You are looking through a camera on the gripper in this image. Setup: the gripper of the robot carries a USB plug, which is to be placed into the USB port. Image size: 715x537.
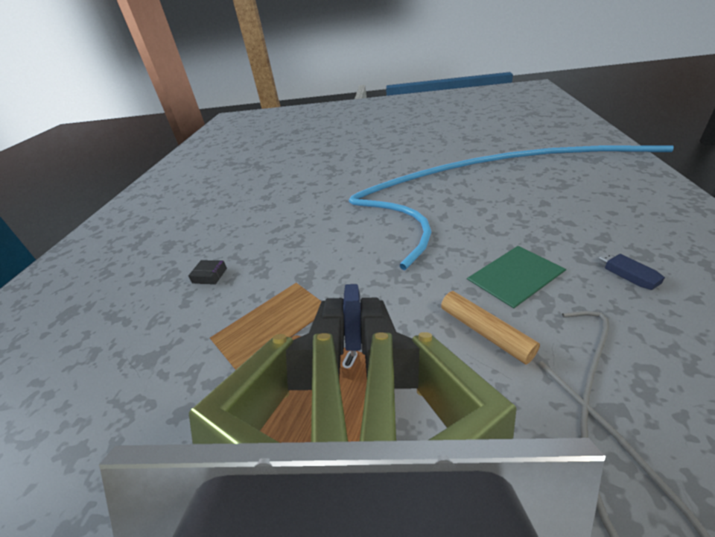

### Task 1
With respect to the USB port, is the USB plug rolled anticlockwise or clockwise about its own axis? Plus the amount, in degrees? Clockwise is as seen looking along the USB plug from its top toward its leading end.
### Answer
24 deg anticlockwise

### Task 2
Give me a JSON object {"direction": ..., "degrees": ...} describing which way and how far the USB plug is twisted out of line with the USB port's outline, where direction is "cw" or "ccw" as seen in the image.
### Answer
{"direction": "ccw", "degrees": 24}

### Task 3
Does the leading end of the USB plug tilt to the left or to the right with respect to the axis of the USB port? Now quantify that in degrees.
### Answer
6 deg left

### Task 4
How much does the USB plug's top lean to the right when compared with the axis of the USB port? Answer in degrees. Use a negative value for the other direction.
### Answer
+6

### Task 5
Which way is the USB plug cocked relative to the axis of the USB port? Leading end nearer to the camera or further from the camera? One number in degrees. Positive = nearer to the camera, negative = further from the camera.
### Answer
+2

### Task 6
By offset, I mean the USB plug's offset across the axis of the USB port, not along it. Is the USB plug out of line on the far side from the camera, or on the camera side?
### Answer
On the camera side, 5.8 mm.

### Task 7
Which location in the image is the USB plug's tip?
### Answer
(353, 350)

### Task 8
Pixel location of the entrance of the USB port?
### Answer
(349, 359)

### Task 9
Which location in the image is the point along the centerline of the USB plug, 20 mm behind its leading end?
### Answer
(352, 319)

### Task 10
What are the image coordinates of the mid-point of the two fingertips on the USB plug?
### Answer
(352, 315)

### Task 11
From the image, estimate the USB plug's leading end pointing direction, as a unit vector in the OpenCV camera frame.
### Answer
[0.02, 0.82, 0.57]

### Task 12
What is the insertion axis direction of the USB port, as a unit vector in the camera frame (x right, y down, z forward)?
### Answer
[0.12, 0.78, 0.61]

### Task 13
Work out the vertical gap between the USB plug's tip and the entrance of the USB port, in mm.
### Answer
13.7

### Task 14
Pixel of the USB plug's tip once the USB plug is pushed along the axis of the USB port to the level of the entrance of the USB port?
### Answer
(356, 367)

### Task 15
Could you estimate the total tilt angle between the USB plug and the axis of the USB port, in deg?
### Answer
7
